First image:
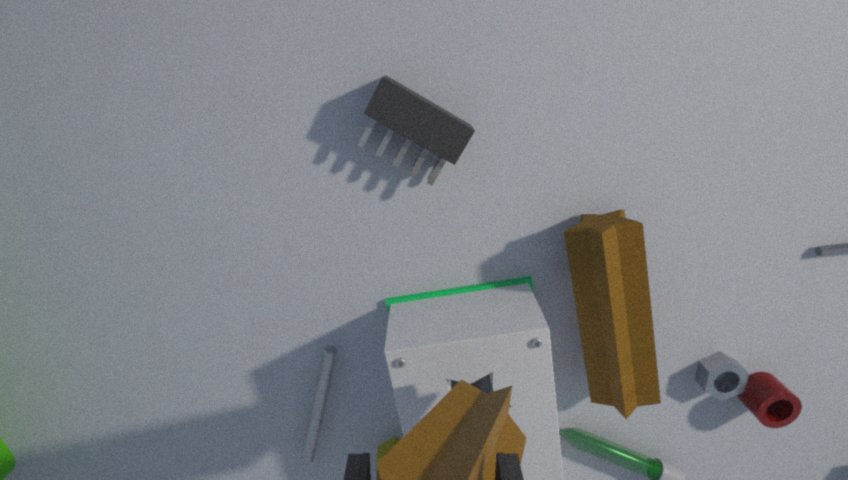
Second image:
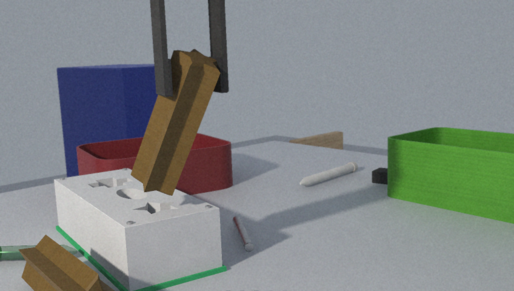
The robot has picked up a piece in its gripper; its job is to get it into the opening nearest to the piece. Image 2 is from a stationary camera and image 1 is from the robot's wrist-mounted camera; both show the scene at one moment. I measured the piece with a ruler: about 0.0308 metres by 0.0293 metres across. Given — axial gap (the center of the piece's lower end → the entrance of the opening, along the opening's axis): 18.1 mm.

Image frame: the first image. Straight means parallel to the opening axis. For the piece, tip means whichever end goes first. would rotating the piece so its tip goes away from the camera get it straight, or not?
no
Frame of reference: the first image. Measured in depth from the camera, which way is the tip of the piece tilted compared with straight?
Away from the camera
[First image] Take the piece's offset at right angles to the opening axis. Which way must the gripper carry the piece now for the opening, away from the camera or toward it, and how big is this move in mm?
Away from the camera, 6.8 mm.
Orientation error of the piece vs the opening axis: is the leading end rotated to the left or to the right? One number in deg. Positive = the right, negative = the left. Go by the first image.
11
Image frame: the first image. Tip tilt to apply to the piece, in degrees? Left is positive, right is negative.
+11°
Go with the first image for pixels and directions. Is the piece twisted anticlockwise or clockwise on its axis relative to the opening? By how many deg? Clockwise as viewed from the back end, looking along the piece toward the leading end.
clockwise, 10°
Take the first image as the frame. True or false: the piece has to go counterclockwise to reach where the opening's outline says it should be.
True.
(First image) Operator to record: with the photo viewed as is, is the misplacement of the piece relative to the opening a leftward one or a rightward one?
Rightward
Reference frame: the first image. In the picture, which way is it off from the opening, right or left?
right
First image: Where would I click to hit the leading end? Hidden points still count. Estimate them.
(485, 417)
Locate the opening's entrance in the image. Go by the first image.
(473, 402)
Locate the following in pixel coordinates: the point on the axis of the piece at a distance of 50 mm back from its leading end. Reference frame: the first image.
(458, 465)
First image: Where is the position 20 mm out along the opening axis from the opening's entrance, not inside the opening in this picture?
(478, 436)
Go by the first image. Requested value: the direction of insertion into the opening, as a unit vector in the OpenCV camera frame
[0.00, -0.34, 0.94]
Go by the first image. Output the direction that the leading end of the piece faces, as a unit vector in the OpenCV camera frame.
[0.27, 0.07, 0.96]
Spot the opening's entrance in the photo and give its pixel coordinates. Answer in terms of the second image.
(157, 207)
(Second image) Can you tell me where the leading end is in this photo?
(153, 183)
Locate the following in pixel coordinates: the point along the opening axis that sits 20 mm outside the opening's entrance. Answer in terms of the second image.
(155, 178)
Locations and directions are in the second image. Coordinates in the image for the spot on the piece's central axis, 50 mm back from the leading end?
(178, 118)
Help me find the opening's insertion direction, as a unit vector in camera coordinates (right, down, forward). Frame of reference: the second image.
[0.04, 0.98, 0.17]
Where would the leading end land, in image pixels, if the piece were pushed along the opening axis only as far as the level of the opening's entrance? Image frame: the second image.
(155, 210)
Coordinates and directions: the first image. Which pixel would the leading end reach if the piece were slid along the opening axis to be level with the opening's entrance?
(480, 387)
